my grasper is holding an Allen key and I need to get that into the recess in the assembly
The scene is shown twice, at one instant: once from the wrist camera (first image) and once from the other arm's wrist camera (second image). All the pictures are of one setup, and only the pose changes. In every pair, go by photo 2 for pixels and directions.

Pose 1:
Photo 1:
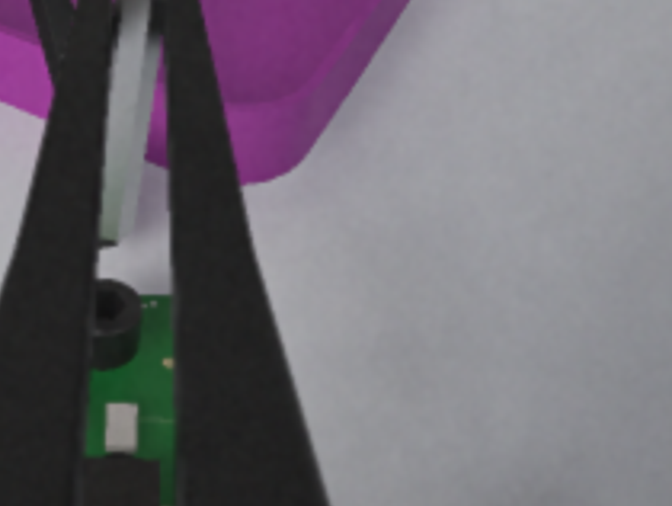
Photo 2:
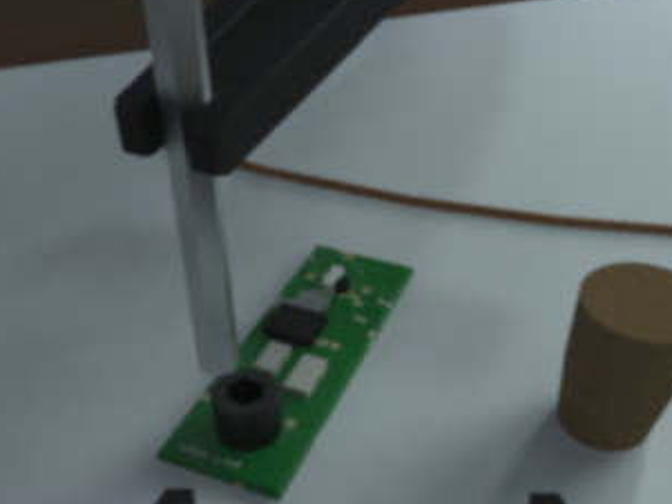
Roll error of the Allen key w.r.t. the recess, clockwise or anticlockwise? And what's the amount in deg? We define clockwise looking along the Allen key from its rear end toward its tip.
clockwise, 13°

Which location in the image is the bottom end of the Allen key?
(219, 366)

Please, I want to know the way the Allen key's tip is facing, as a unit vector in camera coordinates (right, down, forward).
[0.01, 0.75, 0.66]

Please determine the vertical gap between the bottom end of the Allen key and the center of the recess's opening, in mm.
11 mm

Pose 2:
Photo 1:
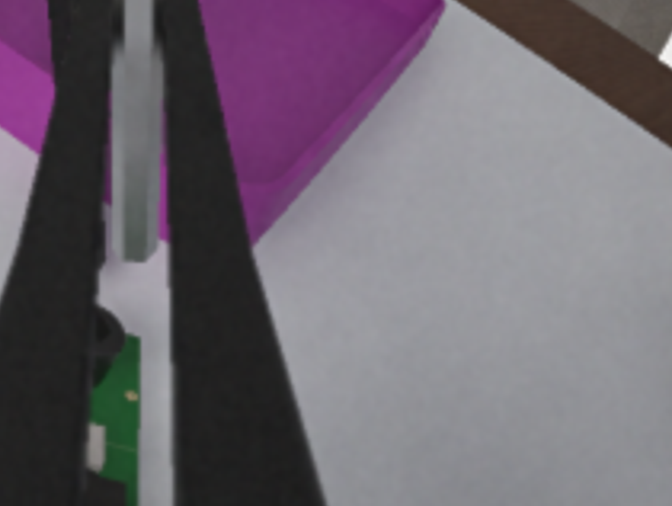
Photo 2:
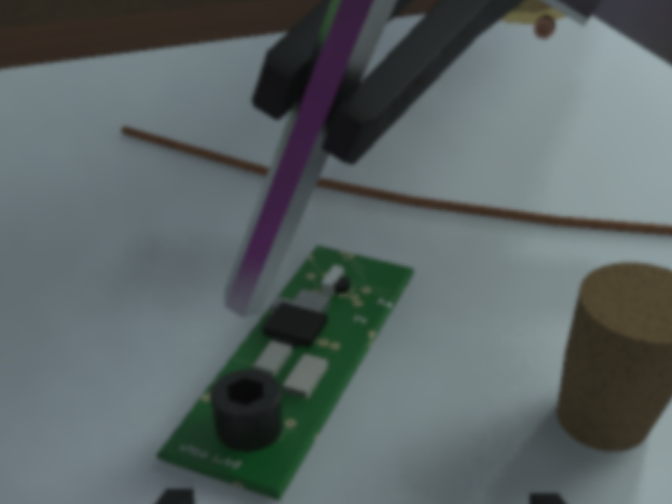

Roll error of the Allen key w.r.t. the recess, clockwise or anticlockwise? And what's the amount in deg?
0°

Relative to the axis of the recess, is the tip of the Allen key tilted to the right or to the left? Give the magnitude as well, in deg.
left, 19°

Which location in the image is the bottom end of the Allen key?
(241, 303)

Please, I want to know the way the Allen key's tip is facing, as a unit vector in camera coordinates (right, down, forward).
[-0.35, 0.54, 0.76]

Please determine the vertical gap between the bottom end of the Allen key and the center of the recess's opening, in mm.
18 mm
